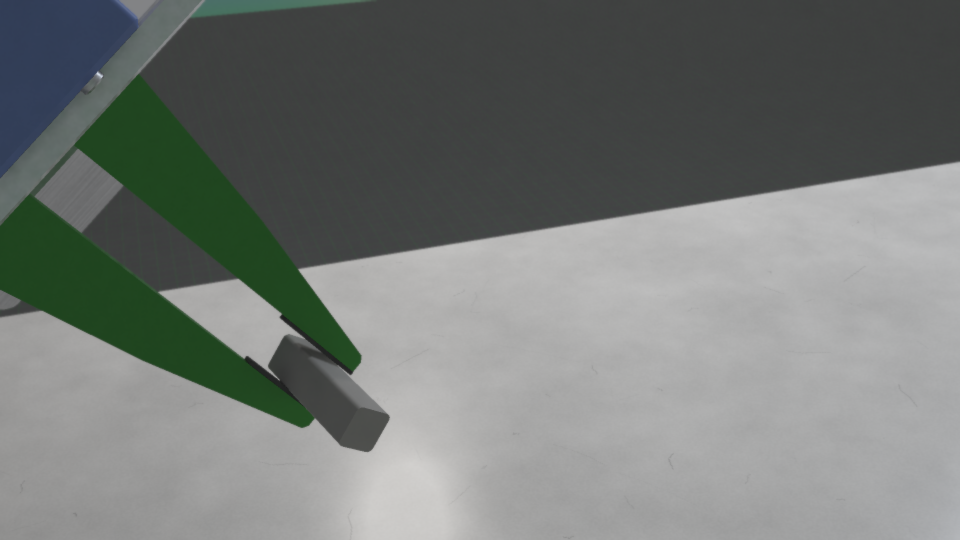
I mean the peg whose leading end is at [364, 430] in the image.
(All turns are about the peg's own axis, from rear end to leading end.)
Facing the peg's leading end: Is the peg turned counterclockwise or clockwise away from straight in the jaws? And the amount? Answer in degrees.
16 degrees counterclockwise

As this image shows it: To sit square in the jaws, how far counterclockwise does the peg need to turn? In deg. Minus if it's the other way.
-16

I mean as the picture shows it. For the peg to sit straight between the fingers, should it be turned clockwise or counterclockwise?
Clockwise
